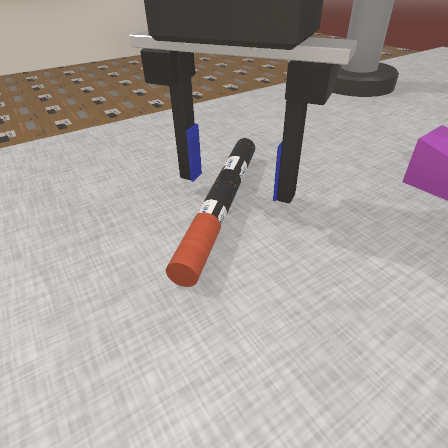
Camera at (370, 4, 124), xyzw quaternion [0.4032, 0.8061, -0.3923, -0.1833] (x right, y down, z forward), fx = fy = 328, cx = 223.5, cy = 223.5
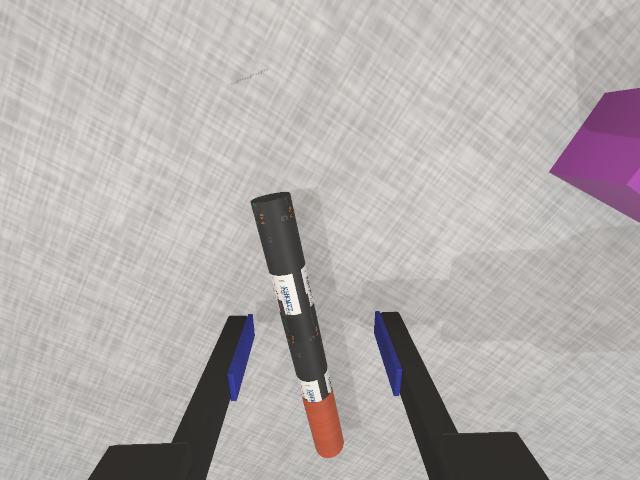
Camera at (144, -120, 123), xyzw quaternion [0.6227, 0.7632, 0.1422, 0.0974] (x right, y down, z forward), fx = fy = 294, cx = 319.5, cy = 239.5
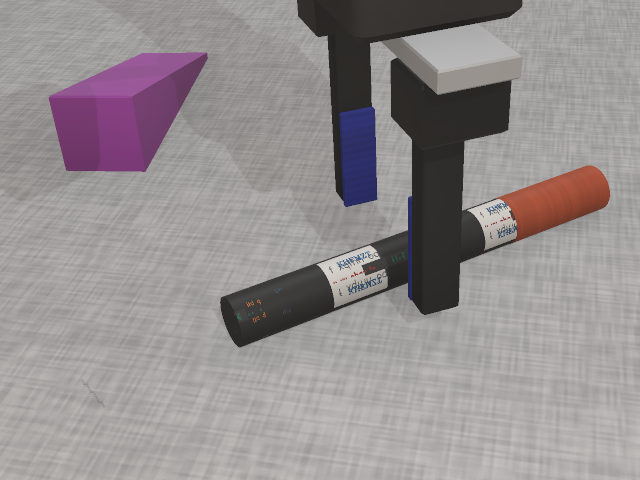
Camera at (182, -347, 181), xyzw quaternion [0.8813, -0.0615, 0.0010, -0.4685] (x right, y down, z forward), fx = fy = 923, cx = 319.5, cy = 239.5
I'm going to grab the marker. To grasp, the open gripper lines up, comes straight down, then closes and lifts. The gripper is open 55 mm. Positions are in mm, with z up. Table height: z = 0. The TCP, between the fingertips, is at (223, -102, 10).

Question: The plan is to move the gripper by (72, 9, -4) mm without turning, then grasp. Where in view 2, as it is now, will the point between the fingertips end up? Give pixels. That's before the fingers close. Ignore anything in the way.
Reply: (305, 430)

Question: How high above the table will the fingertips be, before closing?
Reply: 6 mm

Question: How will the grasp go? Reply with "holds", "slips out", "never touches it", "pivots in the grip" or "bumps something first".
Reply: holds

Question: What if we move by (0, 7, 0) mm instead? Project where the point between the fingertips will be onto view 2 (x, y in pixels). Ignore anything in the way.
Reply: (328, 325)

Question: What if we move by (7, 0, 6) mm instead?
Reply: (311, 344)

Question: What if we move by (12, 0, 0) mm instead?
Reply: (309, 344)

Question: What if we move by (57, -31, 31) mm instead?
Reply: (214, 473)
